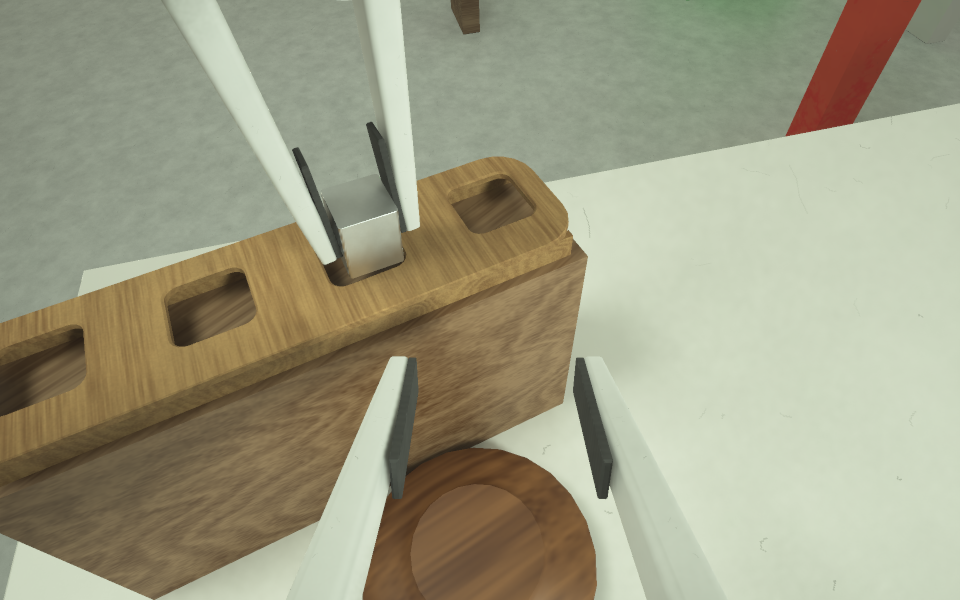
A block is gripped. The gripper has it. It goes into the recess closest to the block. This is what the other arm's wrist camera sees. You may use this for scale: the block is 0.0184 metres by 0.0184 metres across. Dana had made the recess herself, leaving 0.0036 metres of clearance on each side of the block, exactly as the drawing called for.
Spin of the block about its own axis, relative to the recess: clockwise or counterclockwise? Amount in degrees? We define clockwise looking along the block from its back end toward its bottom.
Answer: 0 deg
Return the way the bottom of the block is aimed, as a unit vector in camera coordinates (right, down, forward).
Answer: [-0.02, 0.60, 0.80]
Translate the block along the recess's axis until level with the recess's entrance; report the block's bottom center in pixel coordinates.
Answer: (369, 255)
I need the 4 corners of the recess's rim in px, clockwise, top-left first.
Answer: (311, 237), (381, 213), (408, 260), (333, 288)
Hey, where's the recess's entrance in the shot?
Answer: (358, 248)
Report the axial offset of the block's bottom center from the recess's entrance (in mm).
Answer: 2.4
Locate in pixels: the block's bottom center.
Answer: (368, 250)
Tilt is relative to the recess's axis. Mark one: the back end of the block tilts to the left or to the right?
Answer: right
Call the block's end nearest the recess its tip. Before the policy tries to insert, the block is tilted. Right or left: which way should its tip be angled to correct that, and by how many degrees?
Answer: Right, 3 degrees
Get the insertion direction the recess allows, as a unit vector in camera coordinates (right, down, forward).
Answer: [0.03, 0.62, 0.79]
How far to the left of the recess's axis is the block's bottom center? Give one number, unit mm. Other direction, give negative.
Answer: -2.9
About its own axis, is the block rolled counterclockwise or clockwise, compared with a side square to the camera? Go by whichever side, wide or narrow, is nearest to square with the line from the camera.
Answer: counterclockwise
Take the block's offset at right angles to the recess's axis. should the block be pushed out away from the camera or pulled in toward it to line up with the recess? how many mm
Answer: pushed out away from the camera, 4.3 mm
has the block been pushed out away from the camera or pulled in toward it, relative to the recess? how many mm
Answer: pulled in toward the camera, 4.3 mm
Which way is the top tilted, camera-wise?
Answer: Toward the camera.
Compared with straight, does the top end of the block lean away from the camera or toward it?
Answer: toward
